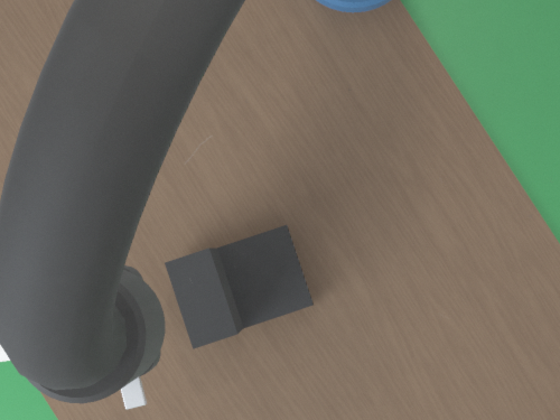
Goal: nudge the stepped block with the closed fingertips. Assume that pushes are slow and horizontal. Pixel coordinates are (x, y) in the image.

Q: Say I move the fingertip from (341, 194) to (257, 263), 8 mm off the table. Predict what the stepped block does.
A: It slides along with almost no turn.
